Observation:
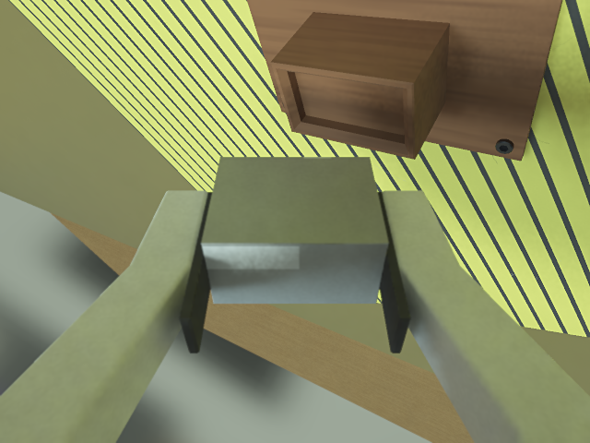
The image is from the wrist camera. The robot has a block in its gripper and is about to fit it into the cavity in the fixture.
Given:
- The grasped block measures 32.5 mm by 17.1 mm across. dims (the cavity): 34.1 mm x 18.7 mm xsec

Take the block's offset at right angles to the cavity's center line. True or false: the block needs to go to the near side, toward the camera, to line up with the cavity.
False
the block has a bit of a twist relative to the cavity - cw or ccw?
cw
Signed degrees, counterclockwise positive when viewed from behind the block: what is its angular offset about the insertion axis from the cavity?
-10
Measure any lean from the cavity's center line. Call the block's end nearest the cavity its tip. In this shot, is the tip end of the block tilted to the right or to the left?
It's tilted to the left.
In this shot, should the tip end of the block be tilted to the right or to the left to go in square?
It should be tilted to the right.
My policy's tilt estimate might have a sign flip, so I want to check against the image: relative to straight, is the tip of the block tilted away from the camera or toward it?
The tip is tilted away from the camera.
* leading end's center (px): x=294, y=187
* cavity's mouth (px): x=342, y=112
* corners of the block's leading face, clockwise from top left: x=220, y=156, x=369, y=156, x=361, y=215, x=228, y=215
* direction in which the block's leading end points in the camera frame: [0.00, -0.68, 0.74]
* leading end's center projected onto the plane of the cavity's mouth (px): x=356, y=96
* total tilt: 34 degrees
